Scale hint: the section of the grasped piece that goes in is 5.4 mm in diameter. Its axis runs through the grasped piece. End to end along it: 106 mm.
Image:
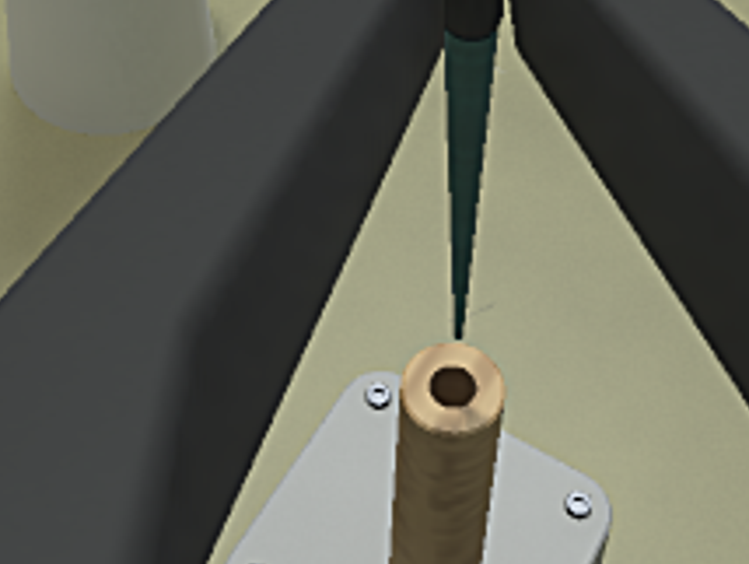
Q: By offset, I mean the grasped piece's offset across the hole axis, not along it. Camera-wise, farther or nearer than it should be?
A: Nearer
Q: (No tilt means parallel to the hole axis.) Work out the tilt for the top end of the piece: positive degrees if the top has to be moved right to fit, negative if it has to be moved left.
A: +2°
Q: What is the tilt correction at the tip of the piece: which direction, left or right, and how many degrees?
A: Left, 2°
